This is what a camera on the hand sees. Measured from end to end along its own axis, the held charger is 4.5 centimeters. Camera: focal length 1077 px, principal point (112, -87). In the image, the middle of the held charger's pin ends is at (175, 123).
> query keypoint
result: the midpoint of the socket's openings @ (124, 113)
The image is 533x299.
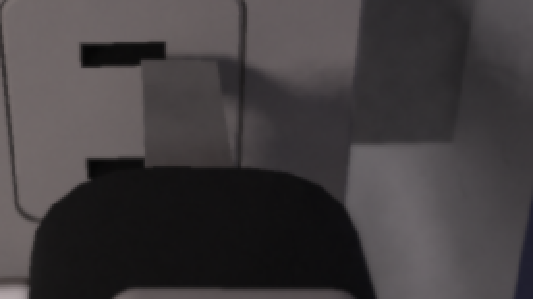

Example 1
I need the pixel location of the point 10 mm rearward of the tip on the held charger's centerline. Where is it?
(182, 206)
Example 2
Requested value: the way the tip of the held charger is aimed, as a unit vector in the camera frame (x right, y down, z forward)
[-0.01, -0.48, 0.88]
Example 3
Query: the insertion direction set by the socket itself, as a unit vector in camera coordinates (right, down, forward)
[-0.01, -0.48, 0.88]
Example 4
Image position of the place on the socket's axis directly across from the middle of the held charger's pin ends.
(125, 122)
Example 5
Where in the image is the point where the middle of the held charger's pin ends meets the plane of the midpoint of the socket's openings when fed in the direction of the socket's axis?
(174, 114)
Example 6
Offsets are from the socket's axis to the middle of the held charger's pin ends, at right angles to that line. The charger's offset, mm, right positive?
4.3 mm
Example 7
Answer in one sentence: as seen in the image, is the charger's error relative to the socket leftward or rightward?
Its error is rightward.
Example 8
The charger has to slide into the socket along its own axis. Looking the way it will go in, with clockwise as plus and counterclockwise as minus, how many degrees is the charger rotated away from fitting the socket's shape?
+2.7°
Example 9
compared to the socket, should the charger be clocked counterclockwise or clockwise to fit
counterclockwise
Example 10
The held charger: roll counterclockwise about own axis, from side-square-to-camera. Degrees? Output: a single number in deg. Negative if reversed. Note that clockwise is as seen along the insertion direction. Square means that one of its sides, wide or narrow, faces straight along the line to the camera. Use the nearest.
-6.5
